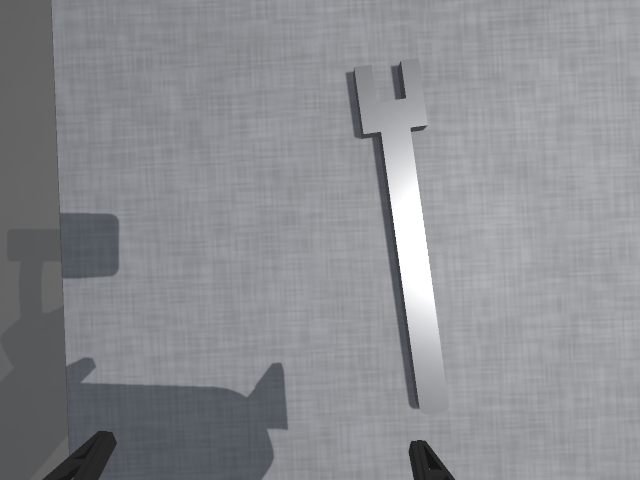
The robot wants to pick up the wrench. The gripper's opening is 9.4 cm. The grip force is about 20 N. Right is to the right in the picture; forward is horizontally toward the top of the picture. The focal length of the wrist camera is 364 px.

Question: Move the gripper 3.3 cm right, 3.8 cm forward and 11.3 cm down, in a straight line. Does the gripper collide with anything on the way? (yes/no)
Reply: yes

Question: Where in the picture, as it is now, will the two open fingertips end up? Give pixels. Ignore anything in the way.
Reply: (269, 279) and (418, 283)

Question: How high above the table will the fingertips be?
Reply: -0.1 cm

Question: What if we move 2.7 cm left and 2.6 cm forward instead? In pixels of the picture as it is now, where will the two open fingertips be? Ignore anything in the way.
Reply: (31, 355) and (324, 364)

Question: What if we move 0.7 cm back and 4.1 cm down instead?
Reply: (169, 402) and (386, 408)

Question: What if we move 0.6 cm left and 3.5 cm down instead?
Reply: (148, 391) and (373, 397)

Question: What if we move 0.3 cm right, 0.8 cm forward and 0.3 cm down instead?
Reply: (129, 407) and (415, 415)

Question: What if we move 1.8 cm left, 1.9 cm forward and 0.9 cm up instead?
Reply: (38, 388) and (356, 397)

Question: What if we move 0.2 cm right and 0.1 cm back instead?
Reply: (122, 438) and (416, 447)

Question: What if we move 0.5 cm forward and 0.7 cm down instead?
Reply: (127, 412) and (404, 420)
